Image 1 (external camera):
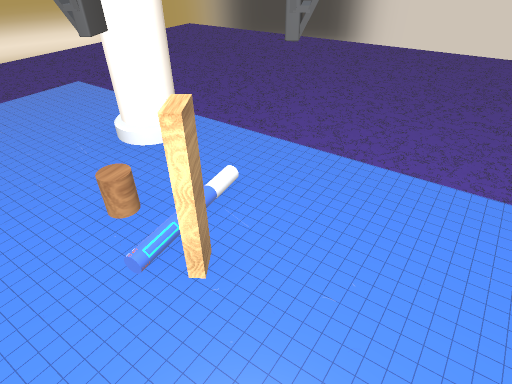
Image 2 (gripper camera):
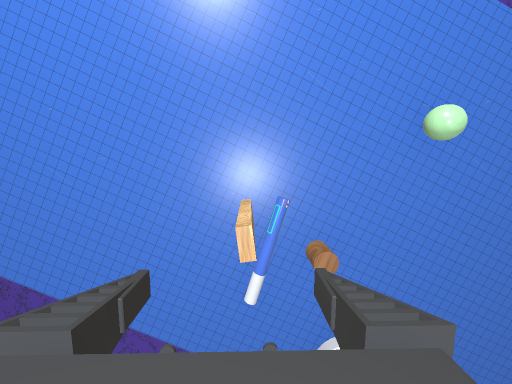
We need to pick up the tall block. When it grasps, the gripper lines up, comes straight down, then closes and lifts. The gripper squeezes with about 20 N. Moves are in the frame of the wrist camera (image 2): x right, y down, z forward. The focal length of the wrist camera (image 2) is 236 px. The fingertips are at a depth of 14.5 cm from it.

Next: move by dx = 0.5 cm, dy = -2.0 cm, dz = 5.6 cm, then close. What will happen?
It's held firmly, and lifts cleanly.

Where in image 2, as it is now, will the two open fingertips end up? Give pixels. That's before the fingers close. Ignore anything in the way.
(186, 233) and (304, 232)

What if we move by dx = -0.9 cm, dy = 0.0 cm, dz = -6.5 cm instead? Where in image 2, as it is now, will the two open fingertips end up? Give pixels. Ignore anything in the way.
(36, 358) and (333, 352)

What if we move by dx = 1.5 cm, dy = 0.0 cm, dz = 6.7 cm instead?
(201, 254) and (312, 253)
